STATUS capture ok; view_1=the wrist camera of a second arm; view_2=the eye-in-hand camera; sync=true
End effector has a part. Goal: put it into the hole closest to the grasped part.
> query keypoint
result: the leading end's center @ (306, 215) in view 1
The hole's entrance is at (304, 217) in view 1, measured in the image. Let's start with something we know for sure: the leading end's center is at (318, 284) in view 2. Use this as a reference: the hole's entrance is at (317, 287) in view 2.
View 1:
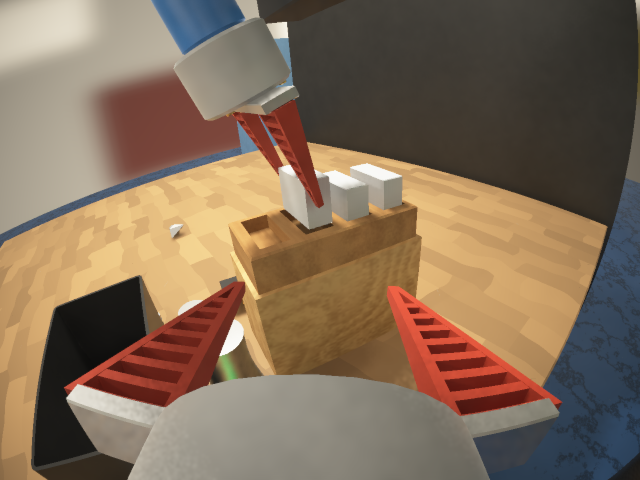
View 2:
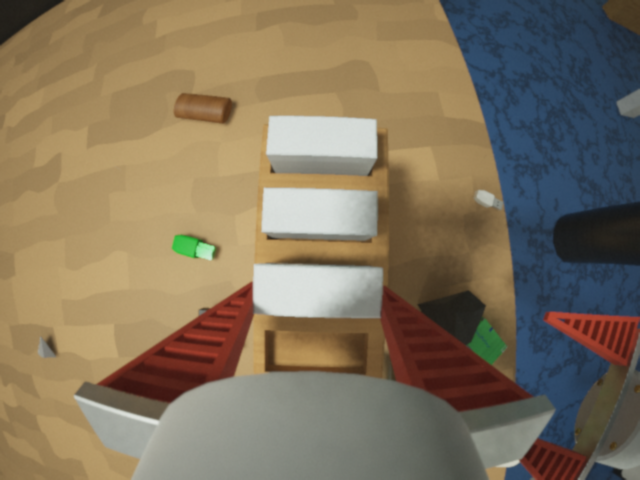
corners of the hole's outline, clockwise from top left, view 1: (279, 210), (303, 204), (334, 225), (305, 234)
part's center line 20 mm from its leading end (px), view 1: (303, 189)
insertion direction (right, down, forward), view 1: [0.08, 0.87, 0.48]
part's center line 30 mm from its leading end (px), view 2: (317, 291)
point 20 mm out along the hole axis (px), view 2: (317, 292)
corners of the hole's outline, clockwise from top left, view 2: (265, 262), (371, 265), (369, 311), (264, 308)
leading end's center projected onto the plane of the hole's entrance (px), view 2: (318, 284)
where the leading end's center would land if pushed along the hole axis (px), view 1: (306, 217)
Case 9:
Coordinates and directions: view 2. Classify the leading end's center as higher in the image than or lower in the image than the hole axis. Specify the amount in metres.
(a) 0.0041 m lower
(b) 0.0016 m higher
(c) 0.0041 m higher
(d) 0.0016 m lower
b
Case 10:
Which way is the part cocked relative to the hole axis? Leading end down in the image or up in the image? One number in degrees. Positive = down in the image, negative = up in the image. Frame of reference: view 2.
0
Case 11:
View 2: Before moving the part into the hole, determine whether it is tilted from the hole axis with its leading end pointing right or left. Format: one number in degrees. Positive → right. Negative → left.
0
